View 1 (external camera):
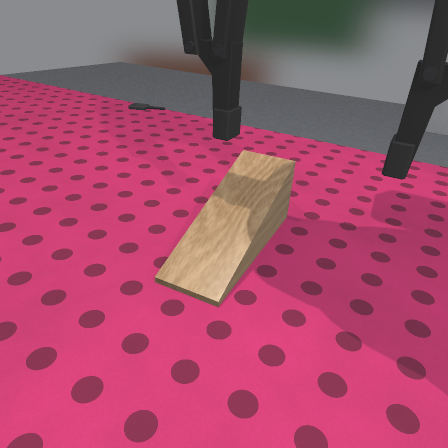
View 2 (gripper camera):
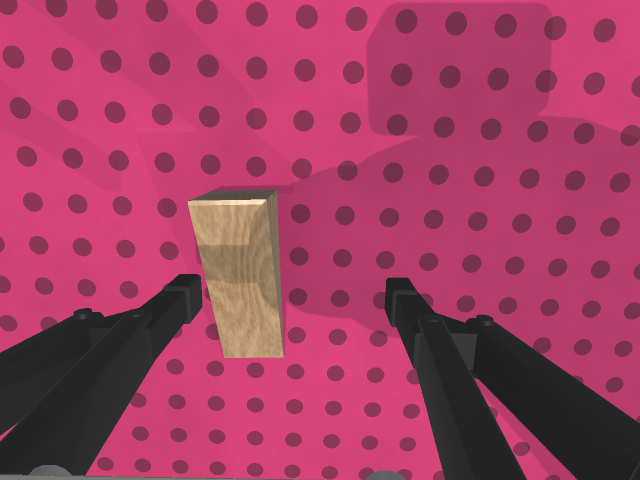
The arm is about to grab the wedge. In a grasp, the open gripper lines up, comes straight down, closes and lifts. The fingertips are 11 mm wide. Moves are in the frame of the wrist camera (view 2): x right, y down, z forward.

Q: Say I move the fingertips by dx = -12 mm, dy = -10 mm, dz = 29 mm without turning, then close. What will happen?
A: It's held firmly, and lifts cleanly.

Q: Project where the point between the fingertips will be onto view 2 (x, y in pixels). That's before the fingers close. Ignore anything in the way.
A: [272, 263]
